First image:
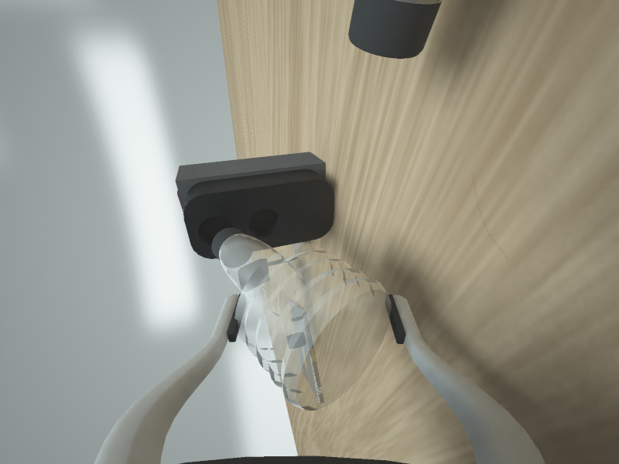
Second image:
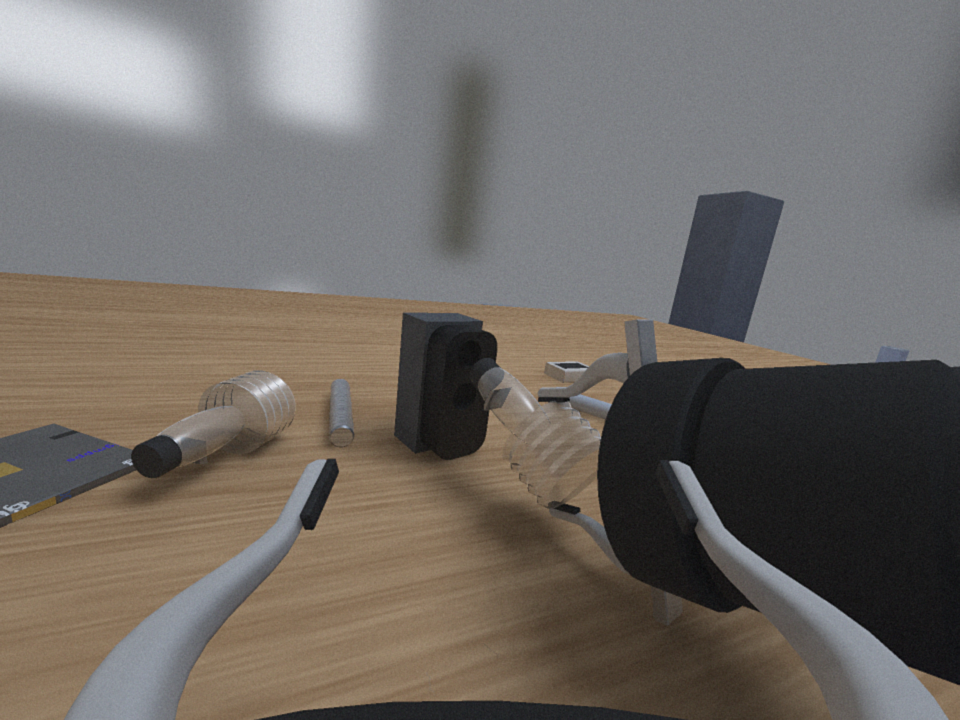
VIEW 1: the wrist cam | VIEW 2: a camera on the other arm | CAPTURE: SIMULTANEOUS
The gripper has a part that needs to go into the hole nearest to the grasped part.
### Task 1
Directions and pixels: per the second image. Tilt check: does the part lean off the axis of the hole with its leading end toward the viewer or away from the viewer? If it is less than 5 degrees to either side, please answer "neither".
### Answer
Toward

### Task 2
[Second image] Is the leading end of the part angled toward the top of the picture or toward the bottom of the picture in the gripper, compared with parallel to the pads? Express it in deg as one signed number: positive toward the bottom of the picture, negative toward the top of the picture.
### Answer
-41

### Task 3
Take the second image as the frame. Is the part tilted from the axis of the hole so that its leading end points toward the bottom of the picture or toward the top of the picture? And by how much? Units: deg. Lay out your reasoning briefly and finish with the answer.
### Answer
Leading end at x=481, y=369
50 mm back along its center line: x=536, y=431
If it were straight, that would be at x=546, y=399
The difference has a component of 34.2 px toward the bottom of the picture
At about 2.06 px/mm, that's 34.2 / 2.06 = 16.6 mm
Its back end leans asin(16.6 / 50) = 19° that way, so its leading end points toward the top of the picture
Answer: Up, 19 degrees
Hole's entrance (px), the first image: x=216, y=231
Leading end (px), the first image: x=227, y=242
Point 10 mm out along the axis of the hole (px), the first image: x=216, y=241
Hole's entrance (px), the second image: x=469, y=354
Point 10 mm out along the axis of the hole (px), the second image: x=480, y=359
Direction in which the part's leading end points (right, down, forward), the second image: [-0.54, -0.60, 0.59]
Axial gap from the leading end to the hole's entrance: 12.9 mm
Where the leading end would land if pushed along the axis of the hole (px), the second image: x=468, y=362
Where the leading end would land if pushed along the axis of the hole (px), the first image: x=225, y=230

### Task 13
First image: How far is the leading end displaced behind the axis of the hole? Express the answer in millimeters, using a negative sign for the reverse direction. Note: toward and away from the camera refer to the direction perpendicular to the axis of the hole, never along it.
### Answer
0.0
